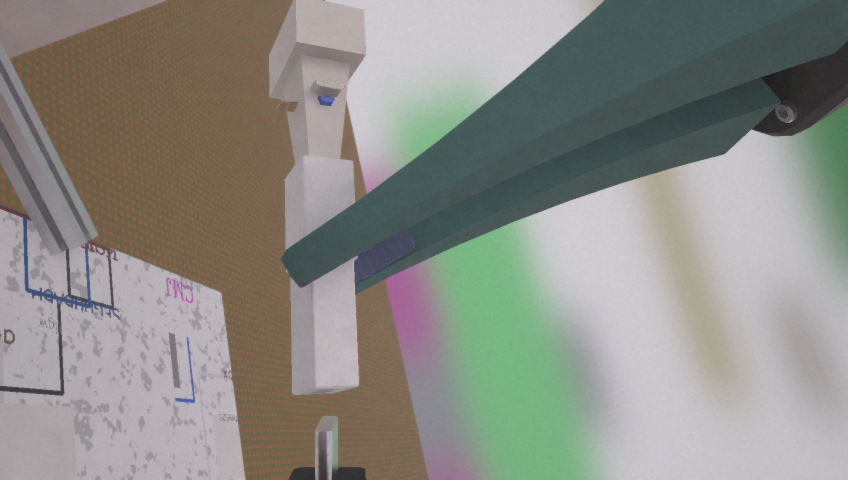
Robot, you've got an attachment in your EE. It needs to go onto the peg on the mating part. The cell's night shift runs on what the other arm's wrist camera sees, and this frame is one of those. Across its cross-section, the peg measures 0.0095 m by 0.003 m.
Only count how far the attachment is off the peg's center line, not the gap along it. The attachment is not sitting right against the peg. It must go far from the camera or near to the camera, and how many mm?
Far from the camera, by 6.0 mm.
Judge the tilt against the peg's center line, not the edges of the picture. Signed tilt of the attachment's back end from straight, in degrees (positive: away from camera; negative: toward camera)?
+17°
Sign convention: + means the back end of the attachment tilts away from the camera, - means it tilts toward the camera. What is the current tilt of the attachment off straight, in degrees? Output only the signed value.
+17
